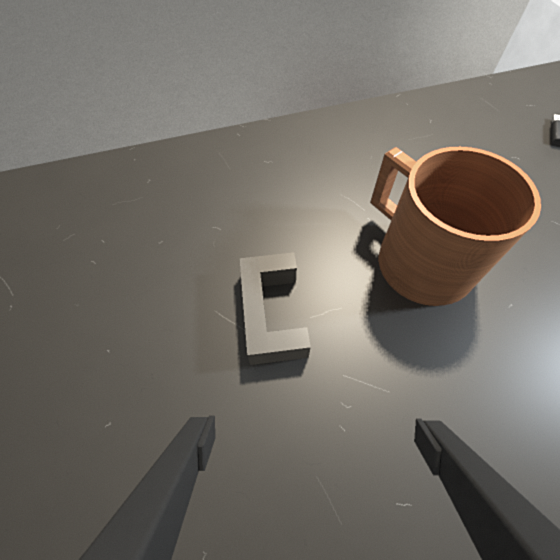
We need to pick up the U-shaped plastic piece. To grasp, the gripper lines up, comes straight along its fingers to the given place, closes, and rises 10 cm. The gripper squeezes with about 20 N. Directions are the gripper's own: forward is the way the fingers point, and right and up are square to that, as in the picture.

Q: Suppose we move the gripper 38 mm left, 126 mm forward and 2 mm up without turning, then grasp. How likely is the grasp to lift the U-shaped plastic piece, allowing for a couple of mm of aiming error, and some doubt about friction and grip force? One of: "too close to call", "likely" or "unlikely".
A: unlikely

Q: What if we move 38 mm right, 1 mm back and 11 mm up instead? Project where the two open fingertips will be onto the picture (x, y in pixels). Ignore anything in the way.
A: (323, 400) and (528, 403)

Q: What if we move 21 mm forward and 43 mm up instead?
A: (223, 297) and (403, 298)
